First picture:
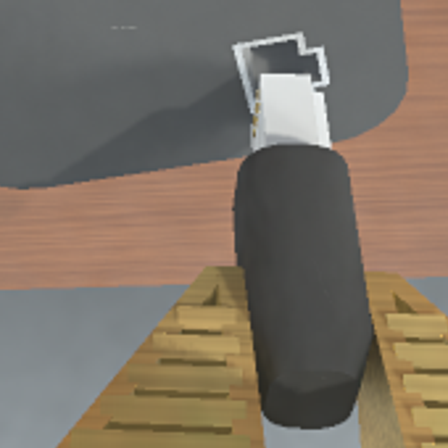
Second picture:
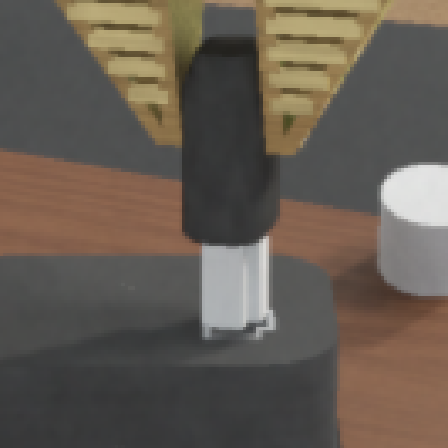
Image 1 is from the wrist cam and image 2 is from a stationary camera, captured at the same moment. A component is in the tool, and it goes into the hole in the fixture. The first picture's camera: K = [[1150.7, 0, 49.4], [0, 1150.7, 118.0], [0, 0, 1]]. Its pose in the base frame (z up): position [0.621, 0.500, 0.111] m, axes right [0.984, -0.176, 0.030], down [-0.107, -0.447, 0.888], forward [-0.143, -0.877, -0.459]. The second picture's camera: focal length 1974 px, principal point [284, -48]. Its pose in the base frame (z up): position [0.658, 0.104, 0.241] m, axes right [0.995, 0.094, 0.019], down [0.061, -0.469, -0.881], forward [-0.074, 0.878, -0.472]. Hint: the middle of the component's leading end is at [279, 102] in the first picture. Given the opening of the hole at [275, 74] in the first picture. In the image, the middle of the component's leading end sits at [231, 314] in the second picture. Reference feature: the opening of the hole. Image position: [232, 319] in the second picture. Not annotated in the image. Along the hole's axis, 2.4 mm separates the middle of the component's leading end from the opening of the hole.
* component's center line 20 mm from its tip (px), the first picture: [291, 218]
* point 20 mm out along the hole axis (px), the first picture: [289, 190]
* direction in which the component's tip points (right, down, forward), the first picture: [0.06, -0.74, 0.67]
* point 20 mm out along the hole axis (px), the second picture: [232, 205]
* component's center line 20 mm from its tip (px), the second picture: [231, 197]
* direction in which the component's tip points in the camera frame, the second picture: [0.00, 0.98, 0.21]
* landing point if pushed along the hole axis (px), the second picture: [231, 328]
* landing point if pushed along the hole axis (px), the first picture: [278, 89]
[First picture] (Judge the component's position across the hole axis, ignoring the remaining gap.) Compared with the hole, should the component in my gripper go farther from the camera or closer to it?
It should go closer to the camera.
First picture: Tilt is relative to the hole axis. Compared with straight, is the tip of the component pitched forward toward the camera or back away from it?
The tip is pitched back away from the camera.
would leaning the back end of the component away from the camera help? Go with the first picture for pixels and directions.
yes
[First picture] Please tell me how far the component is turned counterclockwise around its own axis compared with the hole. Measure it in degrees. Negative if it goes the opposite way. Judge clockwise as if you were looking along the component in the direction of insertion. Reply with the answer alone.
-16.0
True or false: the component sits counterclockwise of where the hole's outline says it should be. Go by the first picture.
False.
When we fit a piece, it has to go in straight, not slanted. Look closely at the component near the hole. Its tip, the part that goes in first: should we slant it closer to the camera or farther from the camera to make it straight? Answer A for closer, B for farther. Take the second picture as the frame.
B
